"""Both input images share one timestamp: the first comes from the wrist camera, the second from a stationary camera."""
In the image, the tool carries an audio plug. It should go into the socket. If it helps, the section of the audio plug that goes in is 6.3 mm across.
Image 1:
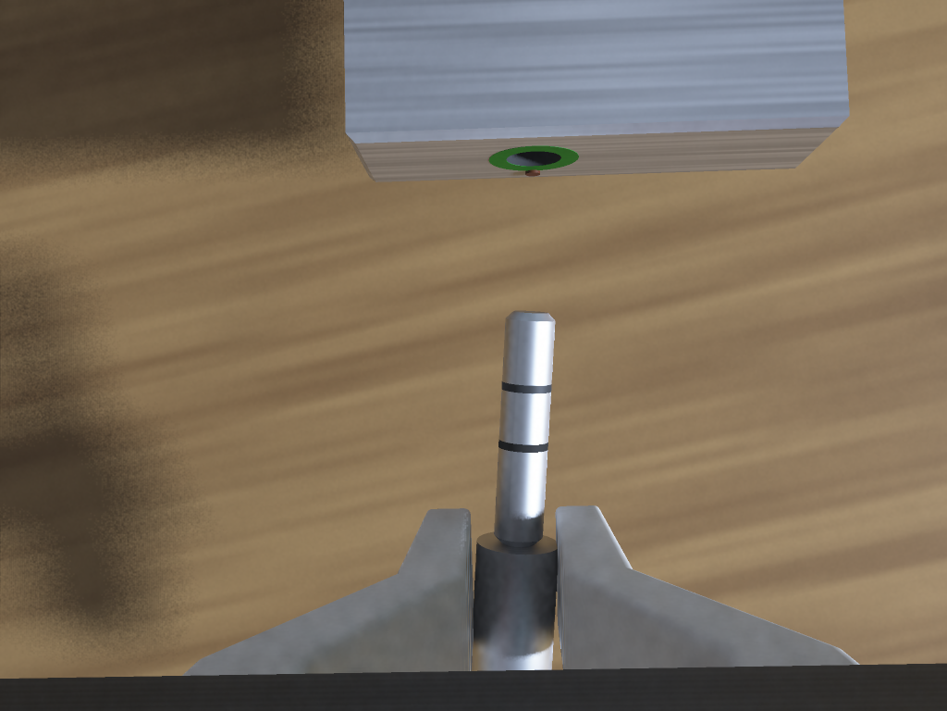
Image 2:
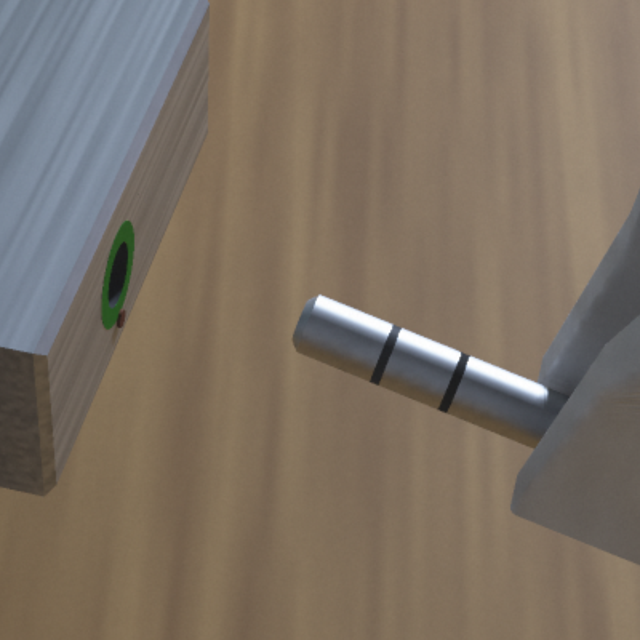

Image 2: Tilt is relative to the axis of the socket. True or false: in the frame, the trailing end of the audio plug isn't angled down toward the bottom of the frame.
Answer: False
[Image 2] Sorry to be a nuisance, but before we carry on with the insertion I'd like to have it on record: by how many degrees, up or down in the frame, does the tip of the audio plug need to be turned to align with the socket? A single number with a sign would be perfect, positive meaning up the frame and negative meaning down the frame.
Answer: -11°
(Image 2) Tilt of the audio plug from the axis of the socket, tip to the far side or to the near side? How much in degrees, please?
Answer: near side, 4 deg
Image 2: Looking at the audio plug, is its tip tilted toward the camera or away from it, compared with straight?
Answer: toward
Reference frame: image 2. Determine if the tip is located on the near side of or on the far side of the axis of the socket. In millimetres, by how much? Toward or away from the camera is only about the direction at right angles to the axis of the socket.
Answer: near side, 0.5 mm
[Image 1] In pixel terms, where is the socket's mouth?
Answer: (533, 158)
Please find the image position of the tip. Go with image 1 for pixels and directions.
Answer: (530, 312)
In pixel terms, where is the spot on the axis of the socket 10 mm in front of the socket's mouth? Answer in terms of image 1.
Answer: (536, 235)
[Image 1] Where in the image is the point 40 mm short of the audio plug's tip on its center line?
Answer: (513, 616)
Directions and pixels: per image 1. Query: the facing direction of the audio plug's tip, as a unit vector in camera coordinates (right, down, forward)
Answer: [0.05, -0.99, -0.10]
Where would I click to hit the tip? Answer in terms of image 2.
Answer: (300, 320)
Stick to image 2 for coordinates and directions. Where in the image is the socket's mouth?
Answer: (117, 275)
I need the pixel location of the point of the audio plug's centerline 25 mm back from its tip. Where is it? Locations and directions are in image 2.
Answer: (526, 412)
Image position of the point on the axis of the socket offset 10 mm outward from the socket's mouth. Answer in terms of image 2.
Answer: (210, 293)
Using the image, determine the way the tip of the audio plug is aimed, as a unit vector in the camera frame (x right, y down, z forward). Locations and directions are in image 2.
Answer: [-0.92, -0.38, 0.04]
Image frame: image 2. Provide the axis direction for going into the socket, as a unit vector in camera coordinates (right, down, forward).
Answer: [-0.97, -0.20, 0.13]
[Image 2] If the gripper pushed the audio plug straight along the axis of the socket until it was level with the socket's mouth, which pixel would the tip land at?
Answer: (115, 282)
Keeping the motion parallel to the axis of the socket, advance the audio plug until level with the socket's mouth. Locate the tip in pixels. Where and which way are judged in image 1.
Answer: (526, 159)
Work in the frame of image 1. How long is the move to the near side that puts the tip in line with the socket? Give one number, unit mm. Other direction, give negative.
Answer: 0.2
